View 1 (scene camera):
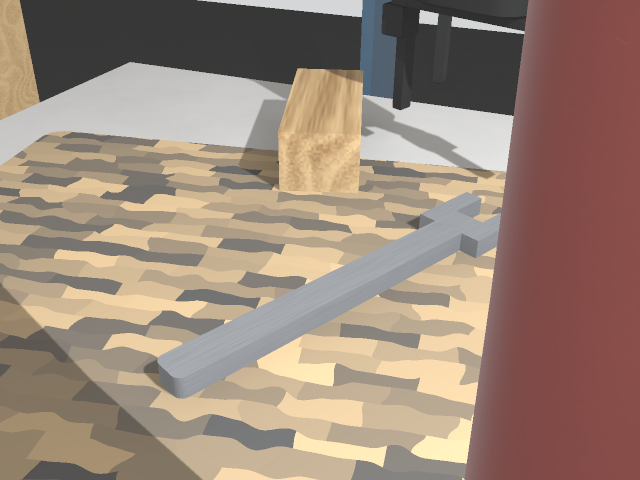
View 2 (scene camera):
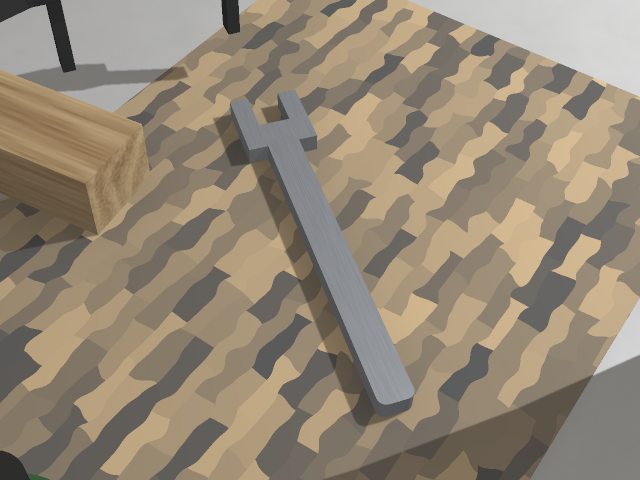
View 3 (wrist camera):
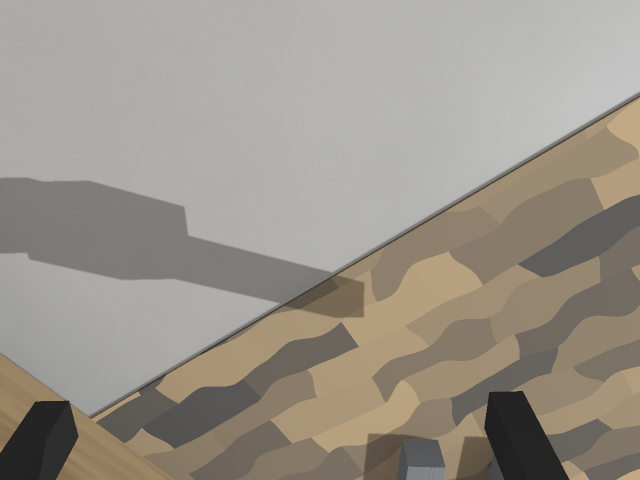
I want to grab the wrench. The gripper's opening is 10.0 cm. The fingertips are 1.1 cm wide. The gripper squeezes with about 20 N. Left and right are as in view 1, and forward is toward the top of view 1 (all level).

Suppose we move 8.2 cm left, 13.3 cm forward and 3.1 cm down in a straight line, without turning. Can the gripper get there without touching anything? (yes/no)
no
